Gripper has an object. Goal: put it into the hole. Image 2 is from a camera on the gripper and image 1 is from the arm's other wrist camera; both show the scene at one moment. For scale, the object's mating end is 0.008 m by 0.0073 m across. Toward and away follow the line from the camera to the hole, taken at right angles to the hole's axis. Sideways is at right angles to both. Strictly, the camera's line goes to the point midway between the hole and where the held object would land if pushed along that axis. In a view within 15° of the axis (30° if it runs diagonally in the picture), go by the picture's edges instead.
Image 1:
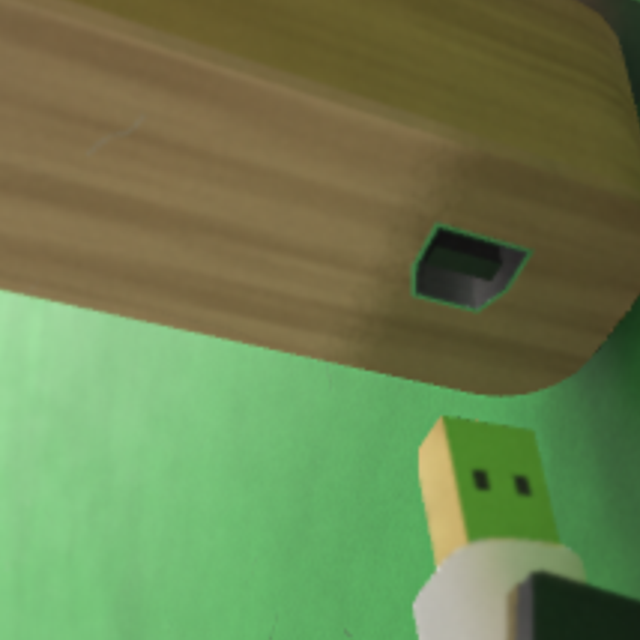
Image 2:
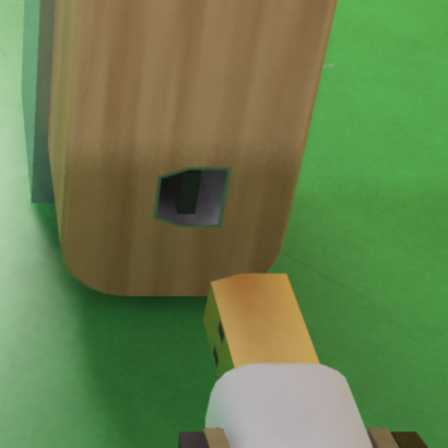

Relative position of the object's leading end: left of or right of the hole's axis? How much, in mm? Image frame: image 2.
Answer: 1.9 mm right

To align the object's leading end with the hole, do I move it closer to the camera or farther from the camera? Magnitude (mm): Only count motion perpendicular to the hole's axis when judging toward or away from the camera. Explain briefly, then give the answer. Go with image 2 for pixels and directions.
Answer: Image 2: tip at (242, 299), hole at (190, 197)
Image 1: tip at (468, 448), hole at (465, 271)
Let g be the gap along the axis, d the offset away from image 2's camera, and s the offset to the right in image 2
s ≈ 1.9 mm
In image 2 it looks 11.1 mm out along the axis: 0.65 g + 0.76 d - 0.01 s = 11.1
In image 1 it looks -2.0 mm across the axis (right is positive): 0.98 d + 0.19 s = -2.0
Solving: g = 19.9 mm, d = -2.4 mm
So: 2.4 mm farther

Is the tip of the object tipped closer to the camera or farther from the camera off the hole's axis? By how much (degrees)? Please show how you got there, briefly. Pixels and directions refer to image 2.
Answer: Tip at (242, 299)
10 mm back along its center line: (267, 382)
If it were straight, that would be at (269, 378)
The difference has a component of 3.6 px farther from the camera
At about 7.28 px/mm, that's 3.6 / 7.28 = 0.5 mm
Its rear end leans asin(0.5 / 10) = 3° that way, so its tip points closer to the camera
So: 3° closer

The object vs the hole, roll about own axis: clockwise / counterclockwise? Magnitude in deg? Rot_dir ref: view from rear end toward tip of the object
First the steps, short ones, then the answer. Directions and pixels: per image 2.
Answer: Across its tip, its midline runs from (206, 299) to (278, 299)
Matched to the hole, that would run from (206, 299) to (278, 299)
So it's rolled about 0°
So: 0°
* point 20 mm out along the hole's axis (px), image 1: (496, 463)
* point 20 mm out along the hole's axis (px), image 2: (229, 321)
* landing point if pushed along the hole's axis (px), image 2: (201, 178)
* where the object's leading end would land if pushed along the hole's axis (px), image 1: (438, 255)

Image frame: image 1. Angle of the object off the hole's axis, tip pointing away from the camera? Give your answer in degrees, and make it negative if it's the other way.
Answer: -2

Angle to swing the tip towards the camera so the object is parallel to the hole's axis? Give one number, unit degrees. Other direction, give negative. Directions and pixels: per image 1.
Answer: -2

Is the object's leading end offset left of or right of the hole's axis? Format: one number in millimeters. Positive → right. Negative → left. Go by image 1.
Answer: -2.0
